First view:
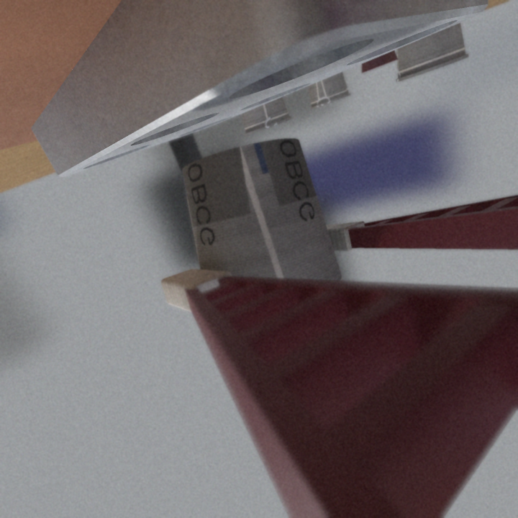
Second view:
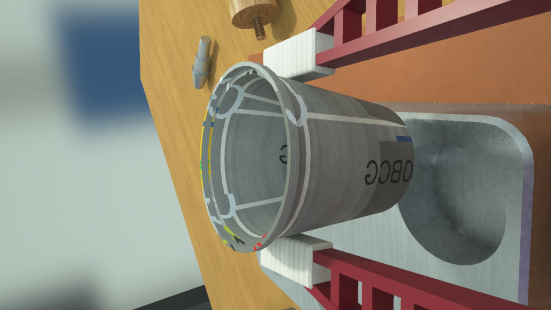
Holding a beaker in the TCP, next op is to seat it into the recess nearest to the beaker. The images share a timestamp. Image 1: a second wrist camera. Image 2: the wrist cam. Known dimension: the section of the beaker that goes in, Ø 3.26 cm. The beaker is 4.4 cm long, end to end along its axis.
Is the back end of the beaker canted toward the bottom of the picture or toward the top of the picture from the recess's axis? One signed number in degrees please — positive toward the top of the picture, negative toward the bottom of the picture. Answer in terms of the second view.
+9

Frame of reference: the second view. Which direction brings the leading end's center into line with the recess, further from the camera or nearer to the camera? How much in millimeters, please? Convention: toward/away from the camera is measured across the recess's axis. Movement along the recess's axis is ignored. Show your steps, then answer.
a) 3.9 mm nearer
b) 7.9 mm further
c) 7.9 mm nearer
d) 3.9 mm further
The second view: leading end at [367, 158], recess at [442, 203]
The first view: leading end at [240, 157], recess at [297, 71]
Let g be the gap along the axis, d the offset away from the second view's camera, and s the offset downward in the second view
s ≈ -18.7 mm
In the second view it looks 13.9 mm out along the axis: 0.68 g + 0.73 d + 0.09 s = 13.9
In the first view it looks 14.2 mm out along the axis: 1.0 g + 0.07 d + 0.04 s = 14.2
Solving: g = 14.4 mm, d = 7.9 mm
Final answer: c

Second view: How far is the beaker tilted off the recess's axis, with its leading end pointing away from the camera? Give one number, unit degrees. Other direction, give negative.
+10
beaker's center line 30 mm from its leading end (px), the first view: [266, 261]
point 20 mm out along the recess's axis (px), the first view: [317, 152]
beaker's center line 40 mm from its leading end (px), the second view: [251, 157]
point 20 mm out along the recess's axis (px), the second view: [391, 221]
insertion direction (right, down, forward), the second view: [0.88, -0.19, 0.44]
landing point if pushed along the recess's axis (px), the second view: [402, 150]
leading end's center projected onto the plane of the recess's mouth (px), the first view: [221, 101]
